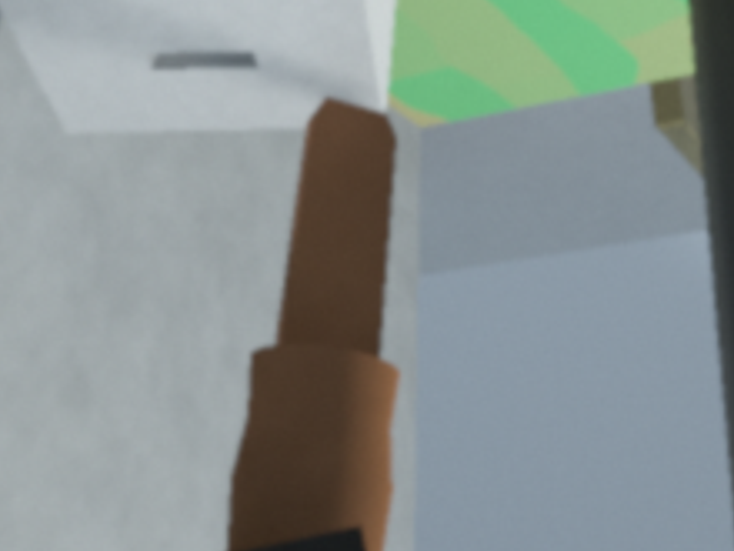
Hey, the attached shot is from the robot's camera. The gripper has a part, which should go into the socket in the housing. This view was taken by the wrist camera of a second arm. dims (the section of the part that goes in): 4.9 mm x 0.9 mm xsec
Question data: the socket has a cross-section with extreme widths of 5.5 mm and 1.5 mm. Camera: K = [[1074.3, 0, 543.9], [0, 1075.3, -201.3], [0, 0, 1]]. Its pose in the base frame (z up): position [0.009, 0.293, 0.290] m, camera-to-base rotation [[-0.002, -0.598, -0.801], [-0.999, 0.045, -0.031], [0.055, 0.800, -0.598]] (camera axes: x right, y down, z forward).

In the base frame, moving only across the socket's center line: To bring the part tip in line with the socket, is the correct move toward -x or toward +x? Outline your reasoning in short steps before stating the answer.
Move to the right ≈ -8.2 mm, along [-0.26, -0.96, 0.07]
Move away from the viewer ≈ -1.7 mm, along [-0.95, 0.26, 0.17]
x: -8.2 × -0.26 + -1.7 × -0.95 = 3.7 mm
So: +x
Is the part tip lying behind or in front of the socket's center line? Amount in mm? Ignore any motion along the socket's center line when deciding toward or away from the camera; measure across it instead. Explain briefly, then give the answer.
Leading end at (354, 107), socket at (202, 60)
Gap along the axis ≈ 0.7 mm
Pushed straight in, it lands at (356, 95)
Its miss has a component of 17.4 px away from the viewer
Scale that way ≈ 10.4 px/mm
Offset = 17.4 / 10.4 = 1.7 mm
So: behind, 1.7 mm
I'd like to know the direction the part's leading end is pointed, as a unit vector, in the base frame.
[-0.18, -0.02, -0.98]
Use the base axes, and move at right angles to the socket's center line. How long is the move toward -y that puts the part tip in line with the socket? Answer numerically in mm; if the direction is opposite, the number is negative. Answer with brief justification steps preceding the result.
Move to the right ≈ -8.2 mm, along [-0.26, -0.96, 0.07]
Move away from the viewer ≈ -1.7 mm, along [-0.95, 0.26, 0.17]
y: -8.2 × -0.96 + -1.7 × 0.26 = 7.4 mm
So: -7.4
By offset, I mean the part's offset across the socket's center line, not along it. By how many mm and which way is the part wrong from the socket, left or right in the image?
8.2 mm right
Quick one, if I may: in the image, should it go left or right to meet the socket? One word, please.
left
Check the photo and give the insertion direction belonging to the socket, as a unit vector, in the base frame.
[-0.18, -0.02, -0.98]
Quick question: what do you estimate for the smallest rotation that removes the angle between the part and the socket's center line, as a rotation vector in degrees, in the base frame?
[0, 0, 0]
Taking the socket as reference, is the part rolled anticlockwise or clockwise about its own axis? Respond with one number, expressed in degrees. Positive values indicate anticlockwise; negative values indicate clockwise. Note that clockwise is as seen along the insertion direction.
-31
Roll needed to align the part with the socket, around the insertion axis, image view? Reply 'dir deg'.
ccw 31
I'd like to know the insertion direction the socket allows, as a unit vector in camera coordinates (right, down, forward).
[-0.03, -0.68, 0.73]
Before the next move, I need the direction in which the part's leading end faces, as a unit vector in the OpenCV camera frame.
[-0.03, -0.68, 0.73]
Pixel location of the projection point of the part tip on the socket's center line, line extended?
(199, 73)
